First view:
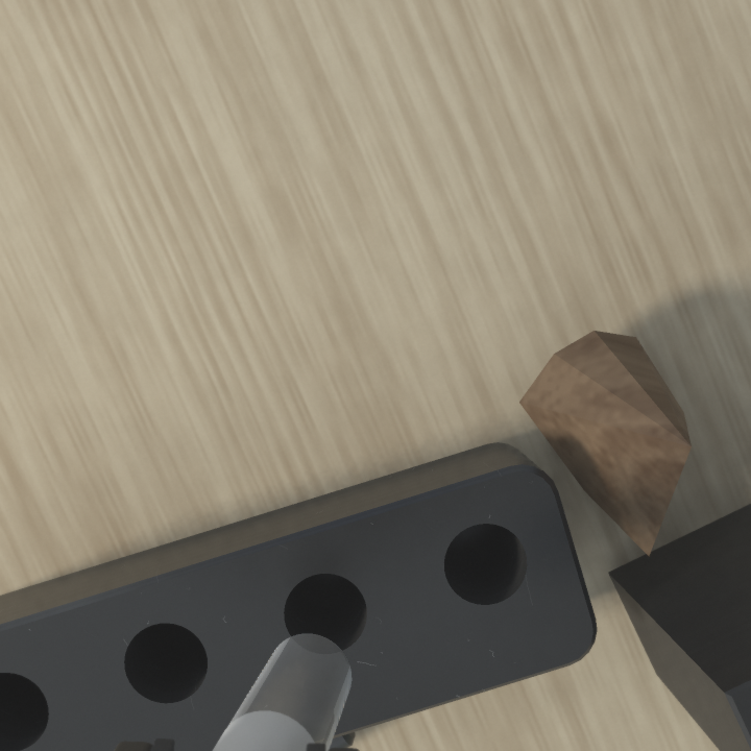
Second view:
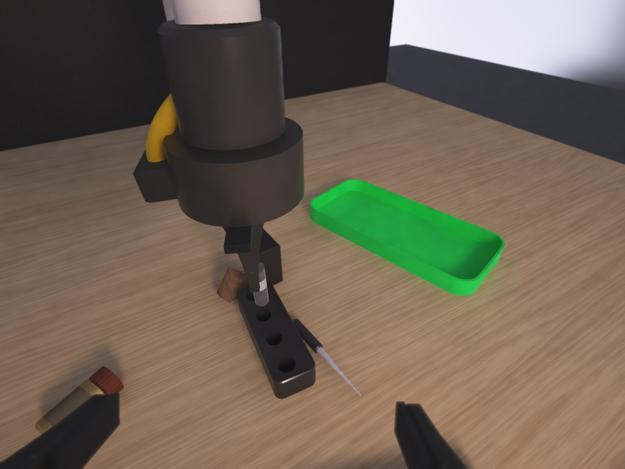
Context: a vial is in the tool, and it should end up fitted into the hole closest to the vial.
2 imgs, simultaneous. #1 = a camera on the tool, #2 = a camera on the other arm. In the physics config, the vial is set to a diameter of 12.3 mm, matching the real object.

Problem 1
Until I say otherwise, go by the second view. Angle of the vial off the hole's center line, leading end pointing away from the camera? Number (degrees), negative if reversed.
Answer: +9

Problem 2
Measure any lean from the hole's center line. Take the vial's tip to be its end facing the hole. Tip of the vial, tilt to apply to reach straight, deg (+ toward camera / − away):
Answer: 9°

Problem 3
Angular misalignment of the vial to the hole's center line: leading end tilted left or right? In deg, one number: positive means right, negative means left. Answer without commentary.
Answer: +1

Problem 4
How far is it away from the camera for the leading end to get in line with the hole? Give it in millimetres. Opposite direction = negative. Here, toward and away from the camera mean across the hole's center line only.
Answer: +1.5

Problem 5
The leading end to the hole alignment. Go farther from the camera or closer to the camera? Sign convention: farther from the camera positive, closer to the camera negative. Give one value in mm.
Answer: +1.5
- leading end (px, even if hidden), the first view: x=311, y=671
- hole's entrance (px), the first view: x=325, y=614
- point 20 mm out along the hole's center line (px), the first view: x=321, y=666
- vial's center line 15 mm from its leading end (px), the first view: x=286, y=723
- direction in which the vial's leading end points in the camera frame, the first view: [0.14, -0.08, 0.99]
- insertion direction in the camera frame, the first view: [-0.02, -0.08, 1.00]
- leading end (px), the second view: x=261, y=301
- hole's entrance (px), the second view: x=263, y=315
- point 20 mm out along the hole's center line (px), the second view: x=261, y=300
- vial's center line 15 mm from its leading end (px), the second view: x=260, y=291
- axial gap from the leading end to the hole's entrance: 20.8 mm
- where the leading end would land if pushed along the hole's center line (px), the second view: x=264, y=316
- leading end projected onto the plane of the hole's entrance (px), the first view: x=316, y=617

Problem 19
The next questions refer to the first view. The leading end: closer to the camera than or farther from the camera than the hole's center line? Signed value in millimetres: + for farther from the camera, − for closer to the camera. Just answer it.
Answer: +0.7
